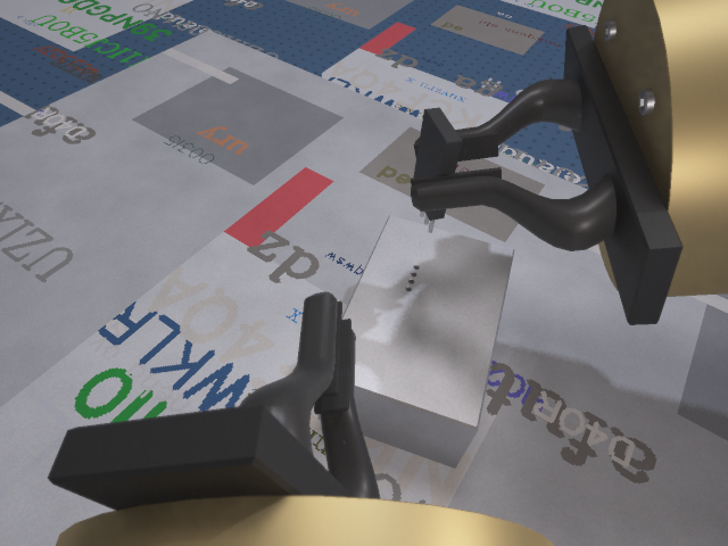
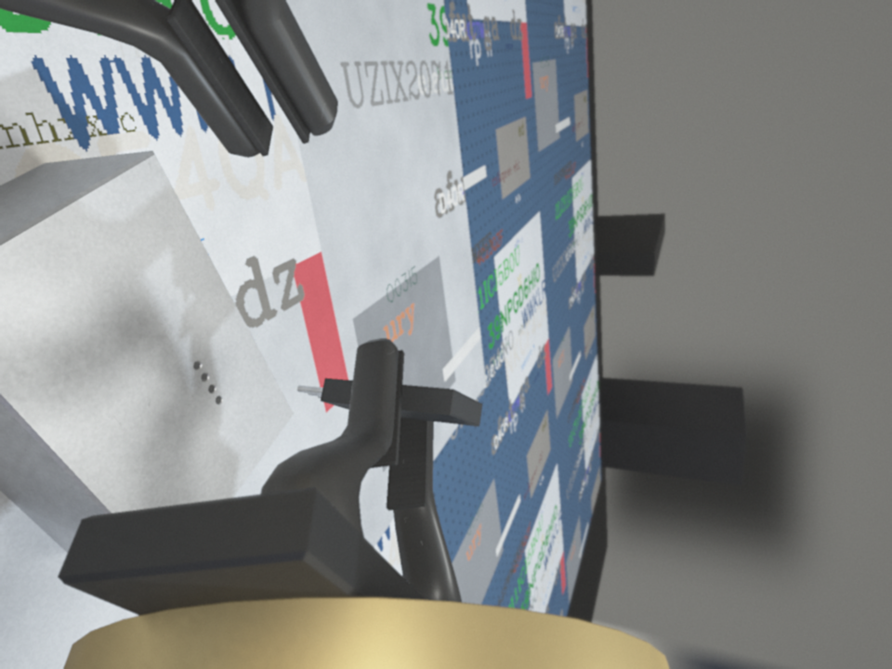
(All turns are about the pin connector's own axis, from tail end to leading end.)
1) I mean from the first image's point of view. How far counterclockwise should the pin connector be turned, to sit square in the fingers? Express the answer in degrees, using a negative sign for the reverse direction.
-23
